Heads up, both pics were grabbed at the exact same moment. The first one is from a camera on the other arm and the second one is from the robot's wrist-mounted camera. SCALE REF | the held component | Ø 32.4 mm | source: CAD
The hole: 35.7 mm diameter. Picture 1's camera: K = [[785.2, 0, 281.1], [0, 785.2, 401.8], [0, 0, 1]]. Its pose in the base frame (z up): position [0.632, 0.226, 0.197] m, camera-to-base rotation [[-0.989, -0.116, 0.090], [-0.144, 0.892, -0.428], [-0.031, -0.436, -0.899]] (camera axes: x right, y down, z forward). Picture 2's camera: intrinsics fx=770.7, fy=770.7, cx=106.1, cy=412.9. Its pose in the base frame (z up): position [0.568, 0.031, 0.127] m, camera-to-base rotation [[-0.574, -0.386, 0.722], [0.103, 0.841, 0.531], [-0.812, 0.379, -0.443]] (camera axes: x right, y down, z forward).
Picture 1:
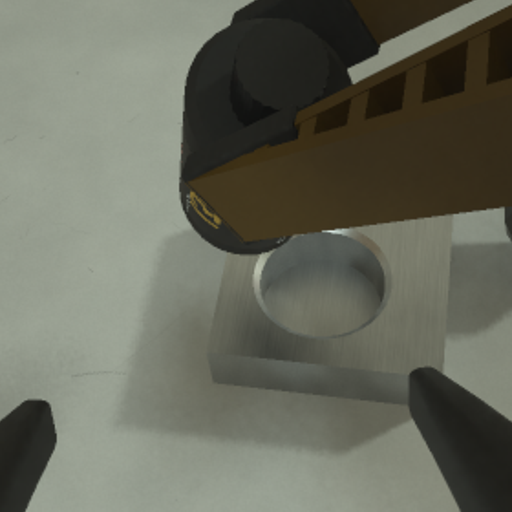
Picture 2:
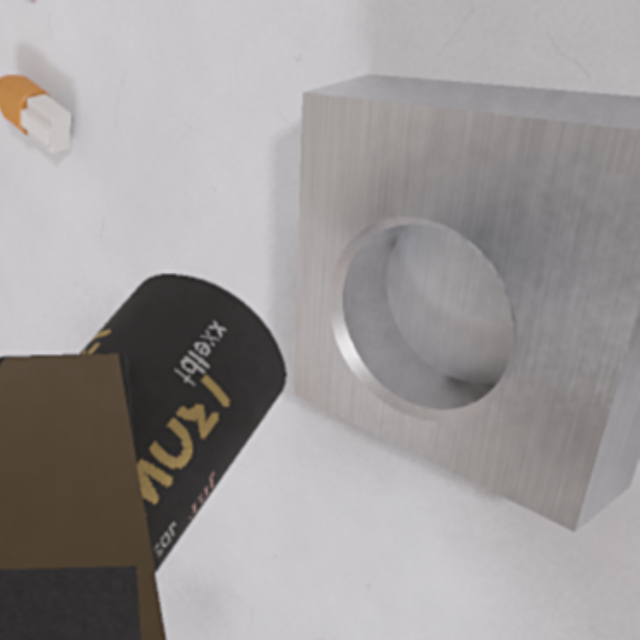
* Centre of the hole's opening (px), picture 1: [322, 278]
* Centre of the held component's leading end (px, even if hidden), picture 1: [244, 193]
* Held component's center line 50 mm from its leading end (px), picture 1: [271, 102]
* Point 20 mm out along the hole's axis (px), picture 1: [323, 234]
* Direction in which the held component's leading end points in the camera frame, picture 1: [-0.15, 0.08, 0.99]
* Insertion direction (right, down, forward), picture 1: [0.03, 0.44, 0.90]
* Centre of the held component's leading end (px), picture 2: [212, 335]
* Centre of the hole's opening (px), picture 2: [413, 323]
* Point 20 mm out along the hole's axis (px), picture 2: [339, 361]
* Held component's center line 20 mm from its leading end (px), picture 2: [151, 413]
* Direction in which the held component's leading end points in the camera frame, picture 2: [0.58, -0.71, 0.39]
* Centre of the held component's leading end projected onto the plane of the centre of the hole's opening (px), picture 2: [327, 284]
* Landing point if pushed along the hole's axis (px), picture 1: [252, 266]
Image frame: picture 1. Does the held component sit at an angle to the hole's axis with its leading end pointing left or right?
Left
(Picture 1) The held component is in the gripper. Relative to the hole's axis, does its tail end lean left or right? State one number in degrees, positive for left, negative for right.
-9
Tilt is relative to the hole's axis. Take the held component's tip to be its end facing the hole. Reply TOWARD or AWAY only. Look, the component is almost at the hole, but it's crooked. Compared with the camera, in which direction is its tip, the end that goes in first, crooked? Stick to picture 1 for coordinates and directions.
AWAY
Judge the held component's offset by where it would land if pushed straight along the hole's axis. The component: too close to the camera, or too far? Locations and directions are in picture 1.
Too far
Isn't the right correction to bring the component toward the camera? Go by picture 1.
Yes
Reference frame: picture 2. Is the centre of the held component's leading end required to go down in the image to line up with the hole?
Yes
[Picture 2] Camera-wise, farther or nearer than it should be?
Farther
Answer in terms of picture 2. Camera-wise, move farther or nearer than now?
Nearer
